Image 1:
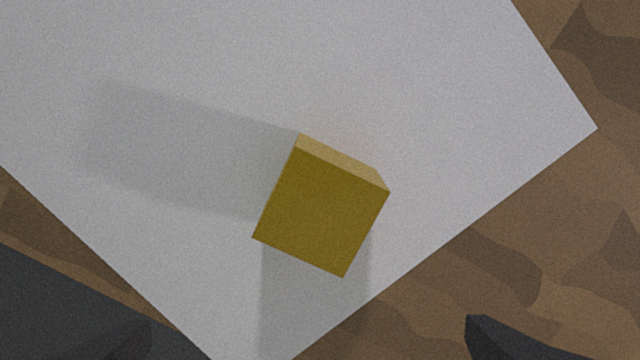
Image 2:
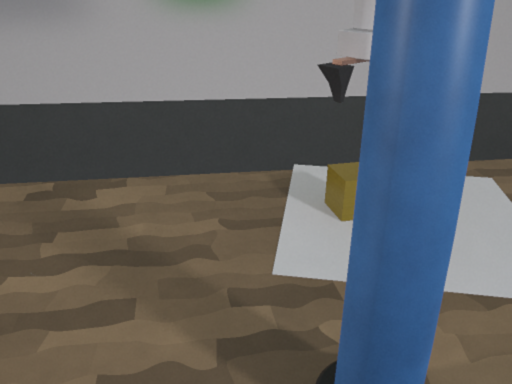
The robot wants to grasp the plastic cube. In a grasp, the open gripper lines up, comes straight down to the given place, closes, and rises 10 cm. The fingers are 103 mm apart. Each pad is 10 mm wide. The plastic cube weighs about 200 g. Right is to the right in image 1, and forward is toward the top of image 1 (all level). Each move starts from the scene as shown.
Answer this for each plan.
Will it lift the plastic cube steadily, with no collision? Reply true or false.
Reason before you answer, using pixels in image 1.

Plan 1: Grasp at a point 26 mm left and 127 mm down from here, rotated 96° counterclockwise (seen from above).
Open fingertips: [259, 126] and [283, 280]
Their height above the table: 37 mm
Way in: clear.
The fingers overlap it by 24 mm from their tips.
They meet a corner or a slope.
That's too steep for friction to hold.
Answer: false

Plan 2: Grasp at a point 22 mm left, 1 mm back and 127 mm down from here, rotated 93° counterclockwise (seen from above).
Open fingertips: [270, 129] and [284, 282]
Their height above the table: 37 mm
Way in: clear.
The fingers overlap it by 24 mm from their tips.
They meet a corner or a slope.
That's too steep for friction to hold.
Answer: false

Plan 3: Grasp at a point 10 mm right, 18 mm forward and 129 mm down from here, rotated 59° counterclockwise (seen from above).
Open fingertips: [288, 245] and [371, 108]
Their height above the table: 35 mm
Way in: clear.
The fingers overlap it by 26 mm from their tips.
Width at the pads: 60 mm
Once gripped, the pads press on it head-on.
Weight: about 200 g
Center of mass: [319, 199], 3 mm horizontally from the middle of where it's gripped
The pads can hold that.
Answer: true

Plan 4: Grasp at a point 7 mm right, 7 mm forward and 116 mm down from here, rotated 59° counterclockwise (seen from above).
Open fingertips: [283, 269] and [369, 129]
Their height above the table: 48 mm
Way in: clear.
The fingers overlap it by 13 mm from their tips.
Width at the pads: 61 mm
Once gripped, the pads press on it head-on.
Weight: about 200 g
Center of mass: [319, 199], 1 mm horizontally from the middle of where it's gripped
The pads can hold that.
Answer: true

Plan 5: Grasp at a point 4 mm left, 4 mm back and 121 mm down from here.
Open fingertips: [223, 218] and [388, 215]
Their height above the table: 43 mm
Way in: clear.
The fingers overlap it by 18 mm from their tips.
Width at the pads: 73 mm
Once gripped, the pads press on it about 15° from head-on.
Weight: about 200 g
Center of mass: [319, 199], 8 mm horizontally from the middle of where it's gripped
The pads can hold that.
Answer: true

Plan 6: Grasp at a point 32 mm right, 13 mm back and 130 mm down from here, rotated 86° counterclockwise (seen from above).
Open fingertips: [356, 295] and [368, 146]
Their height above the table: 34 mm
Way in: clear.
The fingers overlap it by 27 mm from their tips.
They meet a corner or a slope.
That's too steep for friction to hold.
Answer: false

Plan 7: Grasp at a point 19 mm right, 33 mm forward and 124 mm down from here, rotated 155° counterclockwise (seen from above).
Open fingertips: [264, 122] and [418, 190]
Their height above the table: 40 mm
Way in: clear.
The fingers overlap it by 20 mm from their tips.
Width at the pads: 60 mm
Once gripped, the pads press on it head-on.
Weight: about 200 g
Center of mass: [319, 199], 30 mm horizontally from the middle of where it's gripped
The pads can hold that.
Answer: true

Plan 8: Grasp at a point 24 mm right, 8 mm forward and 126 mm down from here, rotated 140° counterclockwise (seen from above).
Open fingertips: [286, 144] and [410, 244]
Their height above the table: 38 mm
Way in: clear.
The fingers overlap it by 23 mm from their tips.
Width at the pads: 61 mm
Once gripped, the pads press on it head-on.
Weight: about 200 g
Center of mass: [319, 199], 16 mm horizontally from the middle of where it's gripped
The pads can hold that.
Answer: true
